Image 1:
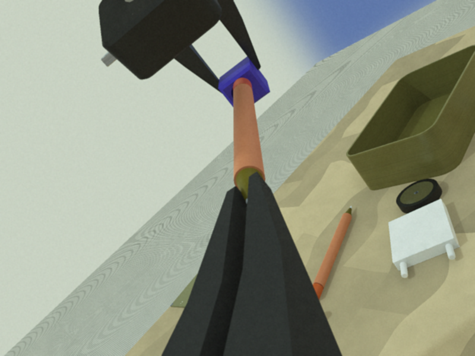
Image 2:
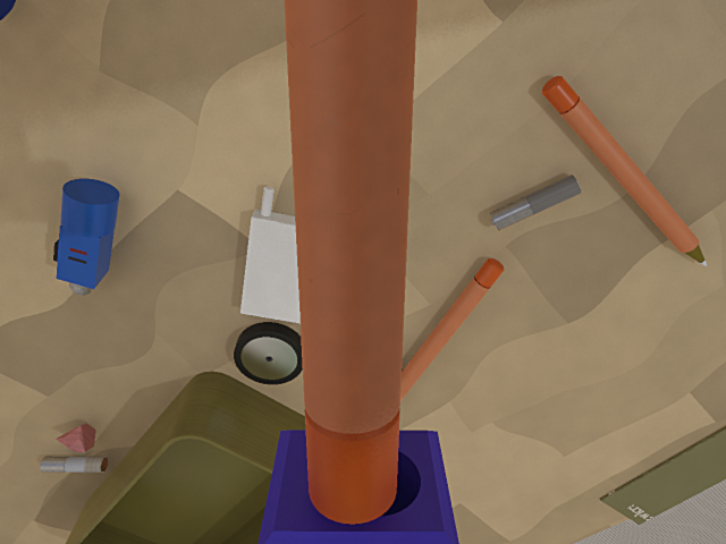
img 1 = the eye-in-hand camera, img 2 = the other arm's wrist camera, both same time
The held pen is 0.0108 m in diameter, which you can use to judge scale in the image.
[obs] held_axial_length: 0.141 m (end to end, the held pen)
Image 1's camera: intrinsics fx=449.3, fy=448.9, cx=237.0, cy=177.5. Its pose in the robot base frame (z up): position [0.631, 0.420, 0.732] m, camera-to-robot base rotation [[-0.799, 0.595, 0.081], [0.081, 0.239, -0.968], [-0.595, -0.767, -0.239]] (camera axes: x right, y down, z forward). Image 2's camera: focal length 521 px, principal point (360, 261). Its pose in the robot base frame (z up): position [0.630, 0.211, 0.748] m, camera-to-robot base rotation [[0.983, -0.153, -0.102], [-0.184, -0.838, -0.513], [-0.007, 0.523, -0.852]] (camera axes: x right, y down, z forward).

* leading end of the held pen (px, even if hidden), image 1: (242, 86)
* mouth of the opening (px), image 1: (241, 92)
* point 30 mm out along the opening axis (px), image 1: (242, 108)
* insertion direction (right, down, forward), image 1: [-0.01, -0.44, 0.90]
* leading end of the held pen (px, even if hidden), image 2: (352, 492)
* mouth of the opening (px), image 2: (375, 478)
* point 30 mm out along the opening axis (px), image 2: (379, 264)
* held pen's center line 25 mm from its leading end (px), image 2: (352, 315)
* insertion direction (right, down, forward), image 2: [0.00, 0.91, 0.41]
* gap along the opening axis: 0.3 mm
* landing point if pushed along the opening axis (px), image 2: (352, 494)
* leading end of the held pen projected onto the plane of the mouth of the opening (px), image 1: (242, 86)
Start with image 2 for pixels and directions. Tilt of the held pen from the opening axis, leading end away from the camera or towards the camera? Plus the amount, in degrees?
0°
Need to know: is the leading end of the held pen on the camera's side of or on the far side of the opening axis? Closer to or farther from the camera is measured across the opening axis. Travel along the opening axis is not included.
camera's side
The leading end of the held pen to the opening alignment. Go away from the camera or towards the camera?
away
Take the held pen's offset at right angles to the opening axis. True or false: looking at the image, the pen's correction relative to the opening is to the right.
True
